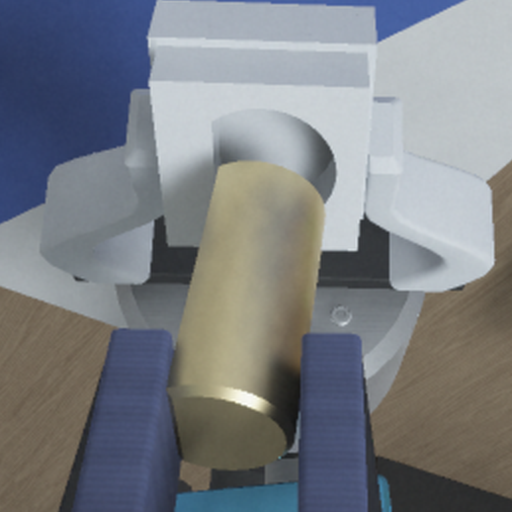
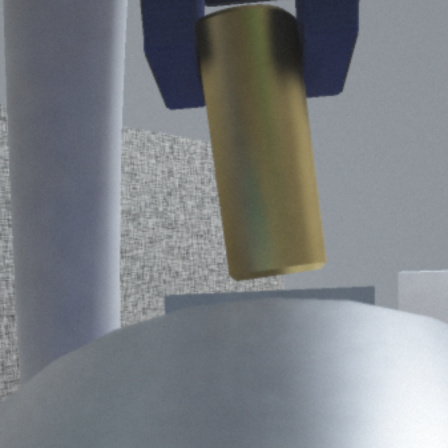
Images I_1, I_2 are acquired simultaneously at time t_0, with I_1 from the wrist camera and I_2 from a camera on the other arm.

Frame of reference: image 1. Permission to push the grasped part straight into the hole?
No. Swing the grasped part's rear end 5° right and 7° towards the camera, pivoting on its tip. Move the grasped part 4.0 mm towards the camera. Then push it straight in.

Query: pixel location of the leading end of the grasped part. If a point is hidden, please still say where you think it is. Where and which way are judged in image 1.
(260, 204)

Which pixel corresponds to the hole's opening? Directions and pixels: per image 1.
(261, 172)

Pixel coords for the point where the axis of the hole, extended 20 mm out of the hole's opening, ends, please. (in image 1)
(255, 249)

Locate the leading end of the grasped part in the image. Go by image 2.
(266, 276)

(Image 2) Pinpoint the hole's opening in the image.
(267, 299)

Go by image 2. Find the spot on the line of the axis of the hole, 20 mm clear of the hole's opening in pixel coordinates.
(263, 198)

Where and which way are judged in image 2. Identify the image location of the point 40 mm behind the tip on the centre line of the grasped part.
(238, 64)

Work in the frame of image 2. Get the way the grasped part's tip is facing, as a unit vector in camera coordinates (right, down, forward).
[0.14, 0.99, 0.07]

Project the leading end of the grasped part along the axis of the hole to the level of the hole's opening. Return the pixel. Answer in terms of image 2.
(267, 297)

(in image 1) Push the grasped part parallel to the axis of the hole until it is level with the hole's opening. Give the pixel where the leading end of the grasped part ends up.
(261, 190)
